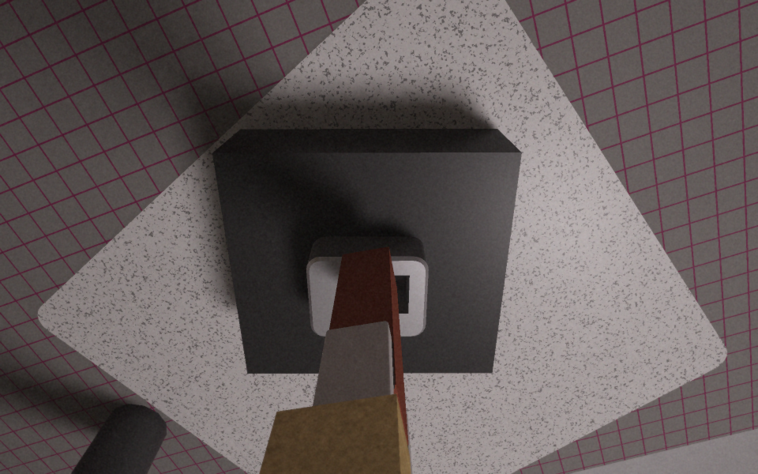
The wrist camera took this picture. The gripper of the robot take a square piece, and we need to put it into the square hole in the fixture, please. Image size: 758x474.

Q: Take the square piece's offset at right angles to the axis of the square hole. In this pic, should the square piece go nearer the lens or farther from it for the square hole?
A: Farther

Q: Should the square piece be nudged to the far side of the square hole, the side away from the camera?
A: Yes

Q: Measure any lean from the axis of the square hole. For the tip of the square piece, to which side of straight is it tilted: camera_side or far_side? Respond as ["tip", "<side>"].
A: ["tip", "far_side"]

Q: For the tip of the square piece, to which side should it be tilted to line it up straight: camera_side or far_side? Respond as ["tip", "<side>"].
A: ["tip", "camera_side"]

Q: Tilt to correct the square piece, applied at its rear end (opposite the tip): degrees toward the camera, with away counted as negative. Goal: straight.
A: -4°

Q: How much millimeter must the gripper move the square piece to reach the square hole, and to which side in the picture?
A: 8.1 mm to the right

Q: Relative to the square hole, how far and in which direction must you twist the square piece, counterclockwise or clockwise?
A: Twist it 10° clockwise.

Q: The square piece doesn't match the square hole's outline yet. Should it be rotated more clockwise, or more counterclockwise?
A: It should be rotated more clockwise.
